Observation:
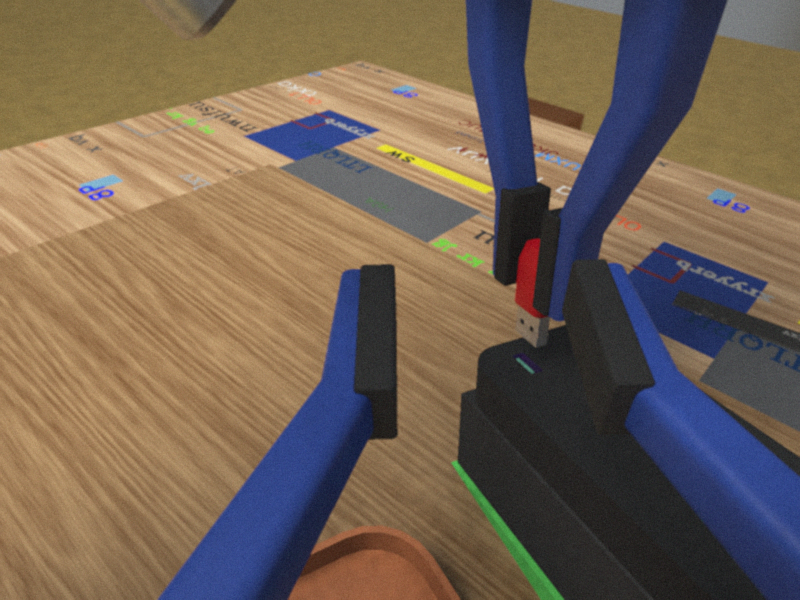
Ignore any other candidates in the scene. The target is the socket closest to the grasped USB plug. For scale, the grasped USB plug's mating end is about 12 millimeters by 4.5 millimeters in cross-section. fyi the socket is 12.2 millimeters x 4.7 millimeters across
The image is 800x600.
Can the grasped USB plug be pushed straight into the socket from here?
Yes. It's lined up and straight, so guide it straight in.
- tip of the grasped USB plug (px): (530, 337)
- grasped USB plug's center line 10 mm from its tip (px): (533, 312)
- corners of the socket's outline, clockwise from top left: (511, 355), (522, 352), (543, 370), (532, 374)
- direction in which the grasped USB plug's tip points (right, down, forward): [0.00, 0.87, 0.50]
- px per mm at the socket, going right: 2.9
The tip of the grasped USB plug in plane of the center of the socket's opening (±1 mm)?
no
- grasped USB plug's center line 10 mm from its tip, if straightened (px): (533, 312)
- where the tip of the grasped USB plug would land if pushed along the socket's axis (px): (527, 363)
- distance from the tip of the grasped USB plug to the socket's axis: 0.0 mm
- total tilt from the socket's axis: 0.2°
